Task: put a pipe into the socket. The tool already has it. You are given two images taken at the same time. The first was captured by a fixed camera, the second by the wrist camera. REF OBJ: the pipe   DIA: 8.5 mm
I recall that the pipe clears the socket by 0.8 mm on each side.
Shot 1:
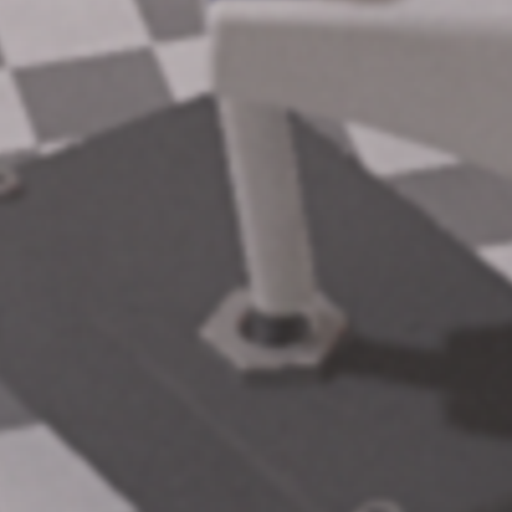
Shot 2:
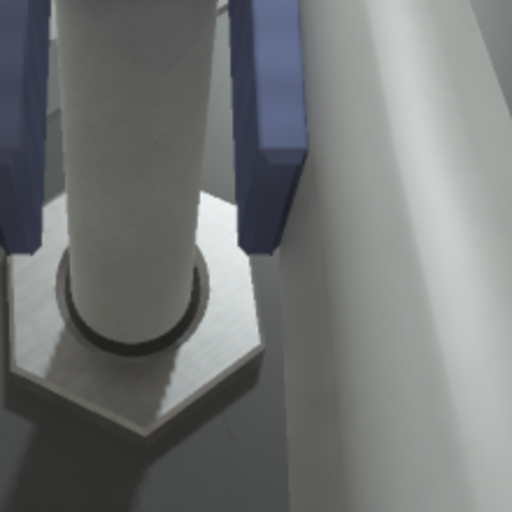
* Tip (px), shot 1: (285, 297)
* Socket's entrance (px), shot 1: (275, 323)
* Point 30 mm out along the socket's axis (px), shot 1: (266, 139)
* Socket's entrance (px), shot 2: (132, 284)
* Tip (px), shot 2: (131, 284)
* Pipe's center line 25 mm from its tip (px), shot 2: (135, 87)
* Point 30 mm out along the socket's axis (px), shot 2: (130, 97)
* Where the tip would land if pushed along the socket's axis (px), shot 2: (131, 305)
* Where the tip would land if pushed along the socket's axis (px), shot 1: (286, 323)

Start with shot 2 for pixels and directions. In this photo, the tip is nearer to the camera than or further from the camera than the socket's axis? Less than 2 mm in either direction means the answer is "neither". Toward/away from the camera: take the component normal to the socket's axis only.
neither

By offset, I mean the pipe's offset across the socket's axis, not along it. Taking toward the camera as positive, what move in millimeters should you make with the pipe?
-1.5 mm

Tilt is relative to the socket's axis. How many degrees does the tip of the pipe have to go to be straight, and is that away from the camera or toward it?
6°, away from the camera

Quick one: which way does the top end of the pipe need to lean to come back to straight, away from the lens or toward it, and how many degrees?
Toward the lens, 6°
